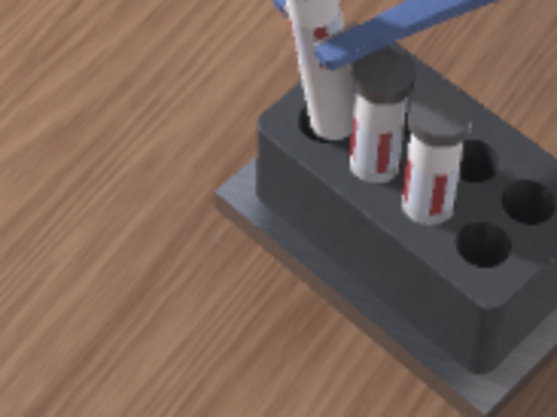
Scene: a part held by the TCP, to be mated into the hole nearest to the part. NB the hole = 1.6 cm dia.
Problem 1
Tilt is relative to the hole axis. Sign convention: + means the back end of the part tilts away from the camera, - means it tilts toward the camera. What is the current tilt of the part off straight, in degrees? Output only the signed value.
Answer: -5
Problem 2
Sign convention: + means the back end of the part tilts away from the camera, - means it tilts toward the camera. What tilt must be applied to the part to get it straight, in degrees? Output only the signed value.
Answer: +5
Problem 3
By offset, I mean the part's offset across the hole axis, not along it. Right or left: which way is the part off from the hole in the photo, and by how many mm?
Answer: Right, 3.5 mm
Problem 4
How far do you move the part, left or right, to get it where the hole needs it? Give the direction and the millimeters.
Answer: 3.5 mm left
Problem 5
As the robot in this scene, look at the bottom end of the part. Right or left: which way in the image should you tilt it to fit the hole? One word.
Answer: left
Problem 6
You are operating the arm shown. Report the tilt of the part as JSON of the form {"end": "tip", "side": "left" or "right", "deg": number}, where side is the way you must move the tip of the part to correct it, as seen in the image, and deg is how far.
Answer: {"end": "tip", "side": "left", "deg": 8}
